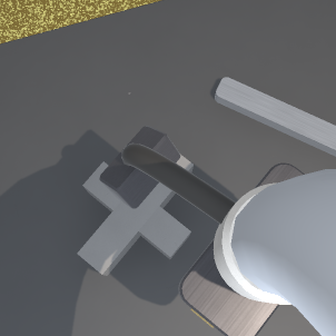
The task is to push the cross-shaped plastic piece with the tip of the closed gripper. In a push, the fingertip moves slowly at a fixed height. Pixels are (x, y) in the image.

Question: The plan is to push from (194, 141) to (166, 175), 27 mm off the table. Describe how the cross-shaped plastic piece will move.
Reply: It slides along with almost no turn.

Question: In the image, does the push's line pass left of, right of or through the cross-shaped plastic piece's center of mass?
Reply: Through it

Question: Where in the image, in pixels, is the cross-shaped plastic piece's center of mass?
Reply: (137, 211)
